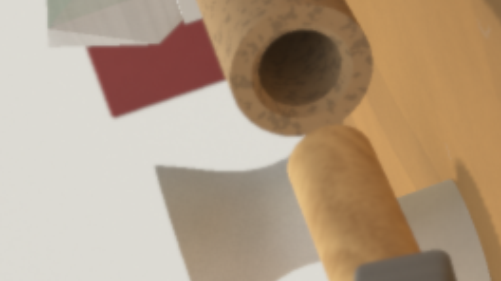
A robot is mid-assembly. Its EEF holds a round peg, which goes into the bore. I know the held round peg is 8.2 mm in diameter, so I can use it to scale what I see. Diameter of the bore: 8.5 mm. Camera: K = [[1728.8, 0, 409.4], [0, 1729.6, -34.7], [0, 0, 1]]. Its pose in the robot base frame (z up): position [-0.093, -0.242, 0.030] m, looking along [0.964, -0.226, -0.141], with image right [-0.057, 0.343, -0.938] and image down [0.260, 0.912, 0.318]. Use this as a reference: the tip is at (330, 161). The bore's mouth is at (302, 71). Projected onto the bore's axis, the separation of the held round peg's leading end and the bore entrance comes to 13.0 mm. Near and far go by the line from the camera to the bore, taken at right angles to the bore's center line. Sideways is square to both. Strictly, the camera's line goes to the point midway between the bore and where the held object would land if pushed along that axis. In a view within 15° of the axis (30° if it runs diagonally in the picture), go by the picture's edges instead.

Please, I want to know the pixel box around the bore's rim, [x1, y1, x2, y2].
[260, 32, 343, 110]
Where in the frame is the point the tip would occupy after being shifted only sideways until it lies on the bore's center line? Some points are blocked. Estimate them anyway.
(331, 132)
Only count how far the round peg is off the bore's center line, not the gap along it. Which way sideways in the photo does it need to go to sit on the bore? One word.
right
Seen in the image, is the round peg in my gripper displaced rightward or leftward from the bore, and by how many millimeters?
Leftward, 1 mm
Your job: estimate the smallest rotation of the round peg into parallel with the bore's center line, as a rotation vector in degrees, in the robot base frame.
[0, 0, 7]
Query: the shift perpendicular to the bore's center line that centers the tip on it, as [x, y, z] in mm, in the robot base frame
[-1.9, -2.3, -0.8]
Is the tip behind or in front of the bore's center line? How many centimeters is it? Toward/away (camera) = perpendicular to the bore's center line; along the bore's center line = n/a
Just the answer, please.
behind, 0.3 cm
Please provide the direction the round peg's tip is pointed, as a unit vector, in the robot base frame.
[0.69, -0.72, -0.01]
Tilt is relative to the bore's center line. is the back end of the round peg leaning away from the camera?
yes
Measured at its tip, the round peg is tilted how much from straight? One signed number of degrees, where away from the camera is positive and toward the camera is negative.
-6.5°
